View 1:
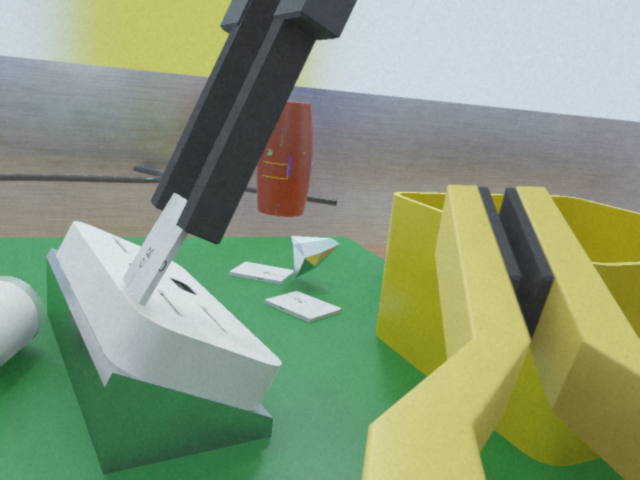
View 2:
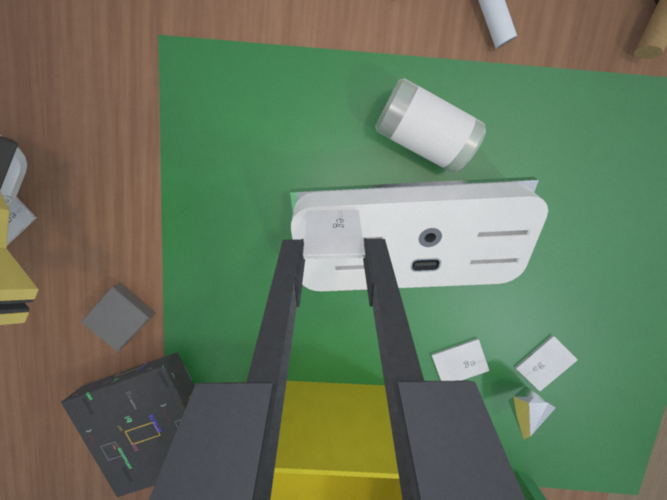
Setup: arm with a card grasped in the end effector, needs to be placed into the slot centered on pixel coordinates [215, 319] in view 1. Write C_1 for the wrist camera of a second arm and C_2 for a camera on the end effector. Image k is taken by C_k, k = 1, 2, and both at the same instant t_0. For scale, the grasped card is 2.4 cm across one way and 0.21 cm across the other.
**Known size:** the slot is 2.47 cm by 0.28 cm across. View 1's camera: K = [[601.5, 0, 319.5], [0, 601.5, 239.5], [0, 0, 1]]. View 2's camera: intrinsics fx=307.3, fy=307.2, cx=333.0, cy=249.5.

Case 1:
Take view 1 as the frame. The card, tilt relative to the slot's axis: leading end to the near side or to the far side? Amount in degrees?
2° to the near side
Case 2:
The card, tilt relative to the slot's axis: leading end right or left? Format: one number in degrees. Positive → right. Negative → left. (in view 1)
-3
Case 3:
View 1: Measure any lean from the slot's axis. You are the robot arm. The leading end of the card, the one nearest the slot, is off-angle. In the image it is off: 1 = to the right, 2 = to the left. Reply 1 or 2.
2
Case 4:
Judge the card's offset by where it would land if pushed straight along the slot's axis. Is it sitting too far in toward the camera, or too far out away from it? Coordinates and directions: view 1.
Too far in toward the camera
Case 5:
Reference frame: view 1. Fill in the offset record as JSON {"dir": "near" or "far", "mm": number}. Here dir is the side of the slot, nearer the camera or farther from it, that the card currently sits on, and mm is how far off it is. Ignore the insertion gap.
{"dir": "near", "mm": 26}
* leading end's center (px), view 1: (132, 292)
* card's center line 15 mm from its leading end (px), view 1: (158, 249)
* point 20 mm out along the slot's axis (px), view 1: (242, 268)
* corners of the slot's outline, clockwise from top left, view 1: (200, 305), (206, 308), (232, 334), (225, 331)
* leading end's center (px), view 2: (333, 211)
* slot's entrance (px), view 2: (358, 268)
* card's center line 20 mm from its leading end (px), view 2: (333, 237)
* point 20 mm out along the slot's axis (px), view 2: (361, 294)
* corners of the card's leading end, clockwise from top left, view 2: (307, 210), (358, 209), (358, 213), (307, 214)
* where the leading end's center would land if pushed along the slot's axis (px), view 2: (333, 210)
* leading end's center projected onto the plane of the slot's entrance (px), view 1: (130, 296)
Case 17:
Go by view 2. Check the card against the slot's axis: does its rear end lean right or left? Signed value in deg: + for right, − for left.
0
